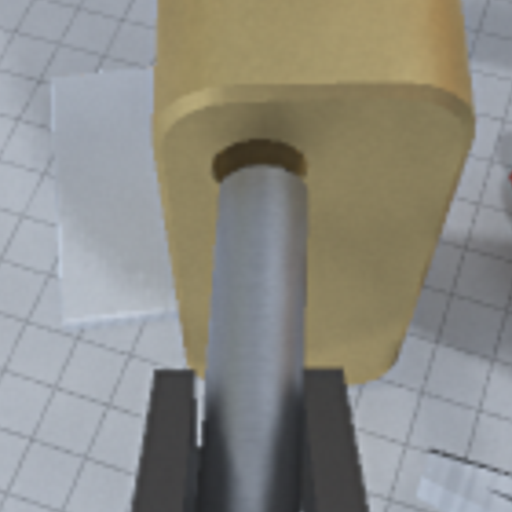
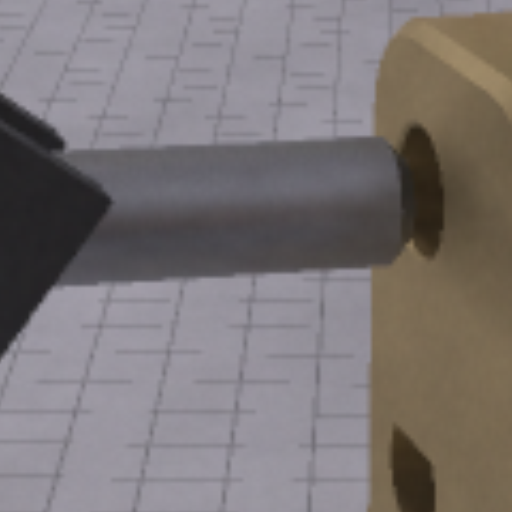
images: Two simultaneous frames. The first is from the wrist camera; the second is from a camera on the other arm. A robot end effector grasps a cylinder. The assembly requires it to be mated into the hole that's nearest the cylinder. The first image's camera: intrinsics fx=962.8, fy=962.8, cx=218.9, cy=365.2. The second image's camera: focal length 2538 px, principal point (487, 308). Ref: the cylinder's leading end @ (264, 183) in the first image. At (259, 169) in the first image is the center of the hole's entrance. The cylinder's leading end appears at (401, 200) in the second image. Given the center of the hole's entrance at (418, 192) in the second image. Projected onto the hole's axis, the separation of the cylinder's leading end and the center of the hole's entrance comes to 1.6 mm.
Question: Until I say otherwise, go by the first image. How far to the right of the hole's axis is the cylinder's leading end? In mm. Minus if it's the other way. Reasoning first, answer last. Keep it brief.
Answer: Tip at (264, 183), hole at (259, 169)
Gap along the axis ≈ 1.6 mm
Pushed straight in, it lands at (264, 171)
Its miss has a component of 5.1 px right
Scale that way ≈ 8.74 px/mm
Offset = 5.1 / 8.74 = 0.6 mm
Final answer: 0.6

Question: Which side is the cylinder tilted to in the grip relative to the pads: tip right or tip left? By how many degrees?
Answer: right, 3°

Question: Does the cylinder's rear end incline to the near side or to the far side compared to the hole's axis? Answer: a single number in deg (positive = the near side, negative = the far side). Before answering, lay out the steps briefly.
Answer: If it were straight, the cylinder would be seen about 56° from end-on
It's seen about 55° from end-on
Its rear end leans 56 - 55 = 1° to the near side, so its tip points to the far side
Final answer: 1

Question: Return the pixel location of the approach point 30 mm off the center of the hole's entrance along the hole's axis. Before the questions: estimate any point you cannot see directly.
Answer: (262, 415)

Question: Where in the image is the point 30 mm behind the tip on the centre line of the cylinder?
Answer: (252, 429)

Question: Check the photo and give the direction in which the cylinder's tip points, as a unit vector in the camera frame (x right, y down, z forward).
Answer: [0.06, -0.91, 0.41]

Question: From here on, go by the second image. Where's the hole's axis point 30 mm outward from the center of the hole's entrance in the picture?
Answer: (44, 227)

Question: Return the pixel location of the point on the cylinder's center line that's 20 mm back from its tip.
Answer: (151, 214)

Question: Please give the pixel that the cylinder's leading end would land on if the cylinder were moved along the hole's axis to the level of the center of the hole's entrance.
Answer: (421, 198)

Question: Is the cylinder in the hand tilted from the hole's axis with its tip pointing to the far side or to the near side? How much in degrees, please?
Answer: near side, 3°

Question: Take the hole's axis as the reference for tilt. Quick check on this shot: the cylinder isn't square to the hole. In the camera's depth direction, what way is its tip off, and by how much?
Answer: Toward the camera, 3°
